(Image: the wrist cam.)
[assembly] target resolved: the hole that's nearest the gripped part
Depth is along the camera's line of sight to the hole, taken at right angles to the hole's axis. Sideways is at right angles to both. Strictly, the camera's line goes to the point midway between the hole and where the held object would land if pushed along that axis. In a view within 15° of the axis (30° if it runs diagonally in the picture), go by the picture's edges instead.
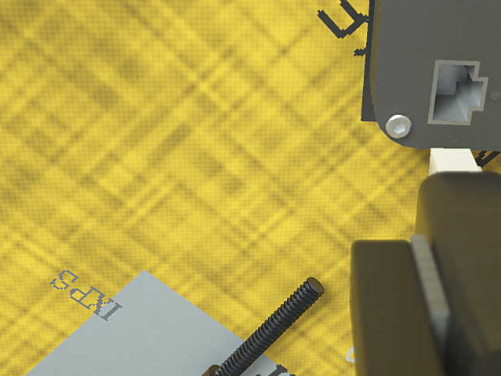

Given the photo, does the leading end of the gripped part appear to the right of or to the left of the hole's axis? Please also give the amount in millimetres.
6.8 mm left

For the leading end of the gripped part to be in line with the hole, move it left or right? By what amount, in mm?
6.8 mm right

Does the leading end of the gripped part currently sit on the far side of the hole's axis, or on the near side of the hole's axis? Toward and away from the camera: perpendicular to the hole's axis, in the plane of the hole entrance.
far side

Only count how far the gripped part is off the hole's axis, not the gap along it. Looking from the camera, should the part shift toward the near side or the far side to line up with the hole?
Near side

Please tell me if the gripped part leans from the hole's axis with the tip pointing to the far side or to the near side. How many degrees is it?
2.5° to the far side

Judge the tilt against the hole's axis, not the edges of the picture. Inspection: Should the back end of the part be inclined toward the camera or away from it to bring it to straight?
The back end should be inclined 2.5° away from the camera.
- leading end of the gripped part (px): (447,178)
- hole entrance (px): (453,93)
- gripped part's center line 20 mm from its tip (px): (466,236)
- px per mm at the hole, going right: 5.0
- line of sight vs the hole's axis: 23.5°
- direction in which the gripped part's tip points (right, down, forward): [0.03, -0.45, 0.89]

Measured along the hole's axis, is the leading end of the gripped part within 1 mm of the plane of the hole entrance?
no
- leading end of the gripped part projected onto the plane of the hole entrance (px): (426,117)
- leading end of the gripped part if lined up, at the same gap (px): (479,150)
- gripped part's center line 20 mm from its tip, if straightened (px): (468,241)
